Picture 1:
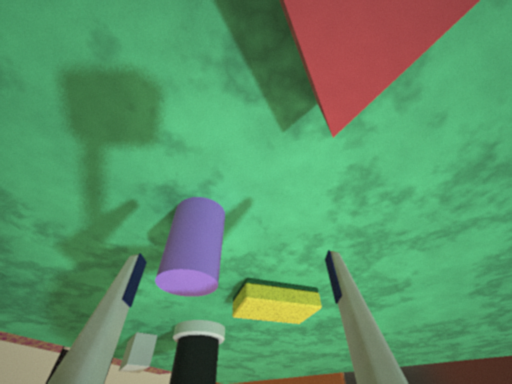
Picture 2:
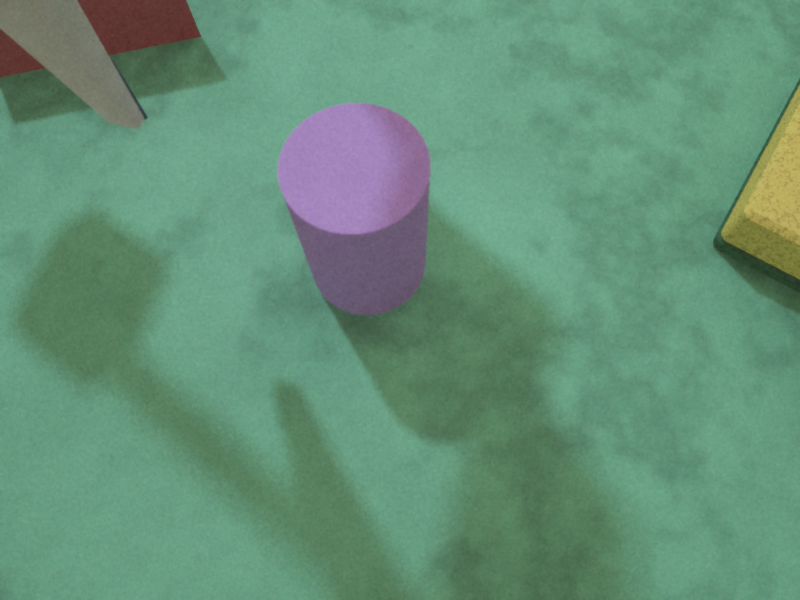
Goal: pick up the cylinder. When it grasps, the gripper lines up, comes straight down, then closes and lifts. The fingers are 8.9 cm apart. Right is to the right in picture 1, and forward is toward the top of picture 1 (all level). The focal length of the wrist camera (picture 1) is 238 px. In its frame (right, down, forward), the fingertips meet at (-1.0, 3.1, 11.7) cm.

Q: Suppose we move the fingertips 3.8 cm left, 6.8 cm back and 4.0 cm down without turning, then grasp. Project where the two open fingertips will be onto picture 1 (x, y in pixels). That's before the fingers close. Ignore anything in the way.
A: (140, 258) and (251, 256)

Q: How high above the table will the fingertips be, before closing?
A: 3.8 cm

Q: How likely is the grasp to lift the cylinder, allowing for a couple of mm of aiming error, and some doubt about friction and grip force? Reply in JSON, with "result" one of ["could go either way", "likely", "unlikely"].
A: {"result": "likely"}

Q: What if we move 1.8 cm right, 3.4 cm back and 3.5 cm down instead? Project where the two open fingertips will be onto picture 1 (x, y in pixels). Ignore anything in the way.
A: (202, 237) and (330, 235)

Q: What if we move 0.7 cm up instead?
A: (139, 271) and (329, 268)
